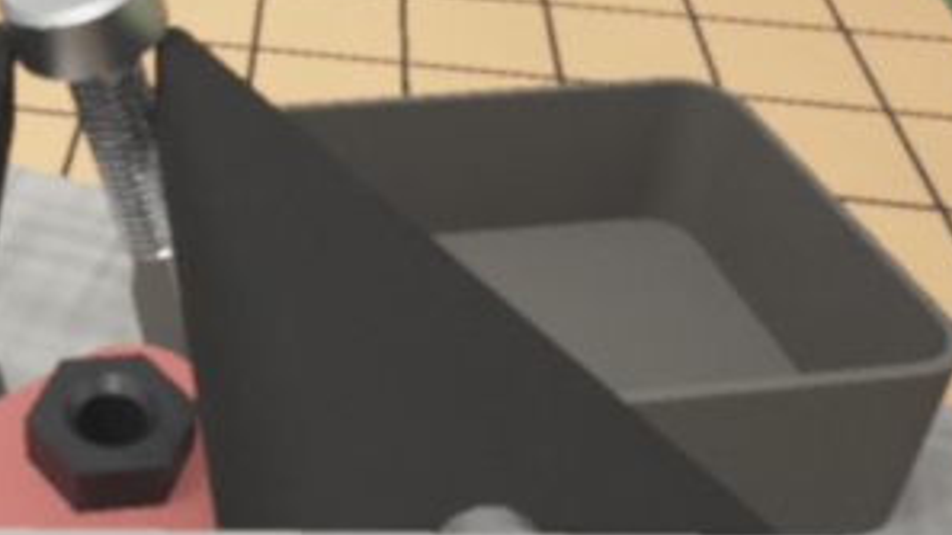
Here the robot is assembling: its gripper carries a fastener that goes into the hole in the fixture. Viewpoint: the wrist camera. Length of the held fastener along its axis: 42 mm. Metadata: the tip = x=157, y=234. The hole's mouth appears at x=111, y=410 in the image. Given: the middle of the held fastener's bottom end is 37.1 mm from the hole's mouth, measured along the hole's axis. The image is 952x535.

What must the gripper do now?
Tilt the fastener's rear end 15.4 degrees to the right and 4.1 degrees away from the viewer, pivoting on its tip. Shift the fastener 5.5 mm to the left and 4.4 mm away from the viewer. Then push it straight in.
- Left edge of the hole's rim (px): x=76, y=408
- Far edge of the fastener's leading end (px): x=157, y=209
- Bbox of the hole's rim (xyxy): [76, 383, 147, 437]
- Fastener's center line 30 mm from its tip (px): x=98, y=53
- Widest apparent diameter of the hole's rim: 72 px
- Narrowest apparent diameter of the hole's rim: 54 px
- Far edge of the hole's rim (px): x=113, y=383
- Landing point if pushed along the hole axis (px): x=149, y=435
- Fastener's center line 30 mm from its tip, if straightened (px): x=166, y=38
